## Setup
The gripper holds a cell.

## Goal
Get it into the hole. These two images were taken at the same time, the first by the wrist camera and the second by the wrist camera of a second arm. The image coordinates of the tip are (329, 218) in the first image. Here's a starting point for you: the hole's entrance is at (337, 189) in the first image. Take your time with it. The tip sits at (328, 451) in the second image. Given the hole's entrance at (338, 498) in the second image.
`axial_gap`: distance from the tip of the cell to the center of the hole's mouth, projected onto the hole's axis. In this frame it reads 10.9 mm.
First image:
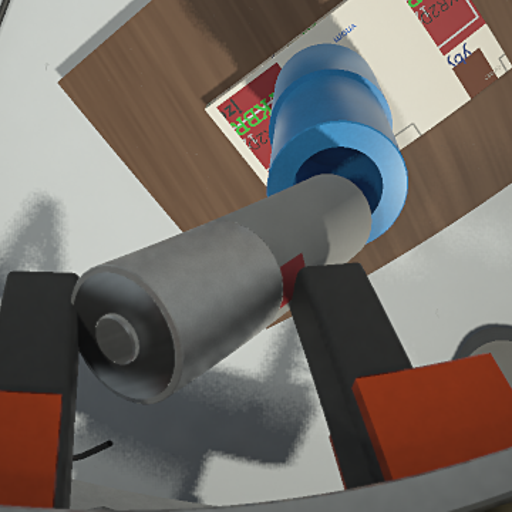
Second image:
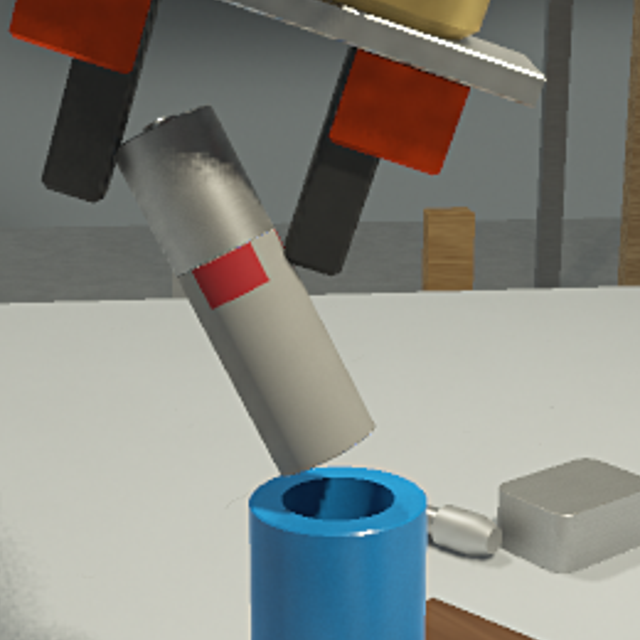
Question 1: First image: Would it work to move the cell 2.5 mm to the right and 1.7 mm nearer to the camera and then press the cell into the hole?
No. Tilt the cell's back end 23° to the right and 16° further from the camera, pivoting on its tip. Then make that move, and guide it straight in.
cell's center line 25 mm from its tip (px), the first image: (280, 249)
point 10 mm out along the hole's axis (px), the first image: (339, 208)
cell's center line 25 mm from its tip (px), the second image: (270, 338)
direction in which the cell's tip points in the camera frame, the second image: [0.44, 0.89, 0.15]
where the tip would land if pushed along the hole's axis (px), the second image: (328, 502)
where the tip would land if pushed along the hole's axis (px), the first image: (328, 197)
